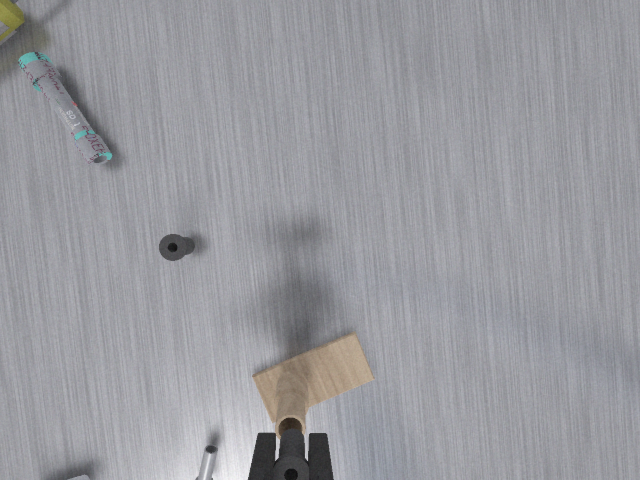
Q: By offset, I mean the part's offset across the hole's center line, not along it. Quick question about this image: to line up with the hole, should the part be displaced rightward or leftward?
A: It should be displaced leftward.
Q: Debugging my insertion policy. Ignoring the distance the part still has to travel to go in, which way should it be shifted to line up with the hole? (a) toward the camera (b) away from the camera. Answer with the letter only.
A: b
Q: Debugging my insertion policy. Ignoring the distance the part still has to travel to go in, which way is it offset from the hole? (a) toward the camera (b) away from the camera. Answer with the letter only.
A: a
